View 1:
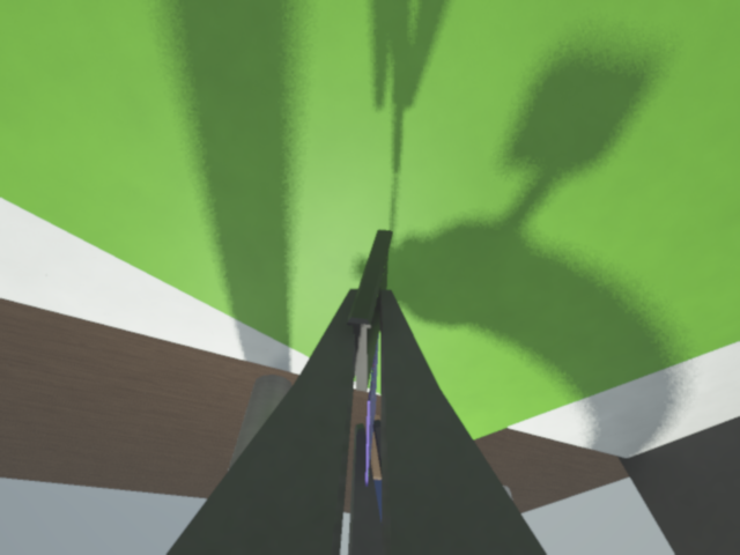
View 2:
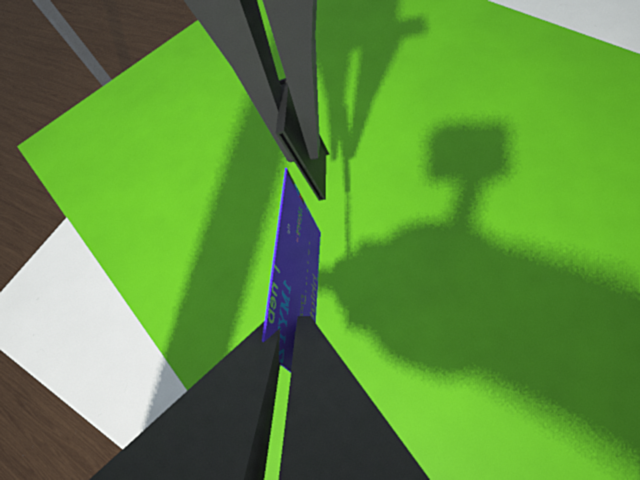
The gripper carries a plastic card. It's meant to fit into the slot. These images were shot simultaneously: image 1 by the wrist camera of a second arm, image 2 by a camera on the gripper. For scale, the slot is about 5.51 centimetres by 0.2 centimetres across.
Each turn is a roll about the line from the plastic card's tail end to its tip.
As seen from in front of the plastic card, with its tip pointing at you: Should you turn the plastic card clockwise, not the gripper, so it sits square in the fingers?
no
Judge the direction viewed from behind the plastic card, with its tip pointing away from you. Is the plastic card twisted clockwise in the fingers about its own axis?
no
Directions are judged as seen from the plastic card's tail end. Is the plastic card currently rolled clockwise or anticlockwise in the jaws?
anticlockwise
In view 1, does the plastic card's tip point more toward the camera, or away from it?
toward
